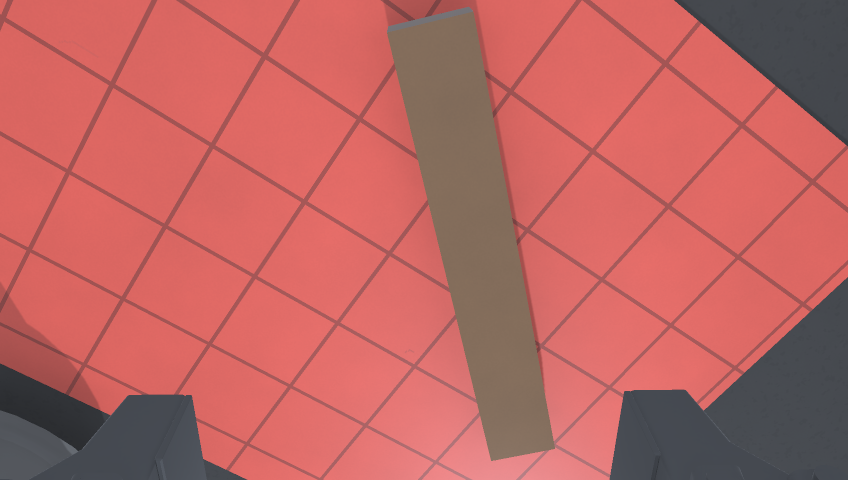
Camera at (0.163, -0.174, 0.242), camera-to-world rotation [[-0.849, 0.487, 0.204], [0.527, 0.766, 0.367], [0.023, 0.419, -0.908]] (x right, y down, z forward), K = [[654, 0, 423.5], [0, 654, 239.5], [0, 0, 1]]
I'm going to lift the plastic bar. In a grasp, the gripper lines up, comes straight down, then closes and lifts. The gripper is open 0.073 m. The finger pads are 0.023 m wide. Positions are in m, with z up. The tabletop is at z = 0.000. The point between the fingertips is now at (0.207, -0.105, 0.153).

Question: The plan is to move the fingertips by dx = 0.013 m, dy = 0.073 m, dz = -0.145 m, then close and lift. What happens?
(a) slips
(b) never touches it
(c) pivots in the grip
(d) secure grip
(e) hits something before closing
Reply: d

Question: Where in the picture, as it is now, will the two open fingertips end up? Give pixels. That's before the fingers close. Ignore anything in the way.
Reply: (389, 329) and (561, 328)

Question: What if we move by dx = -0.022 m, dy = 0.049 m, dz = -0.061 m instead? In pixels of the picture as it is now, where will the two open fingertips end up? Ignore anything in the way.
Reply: (439, 375) and (697, 373)

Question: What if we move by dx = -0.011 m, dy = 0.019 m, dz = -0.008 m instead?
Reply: (321, 461) and (694, 457)
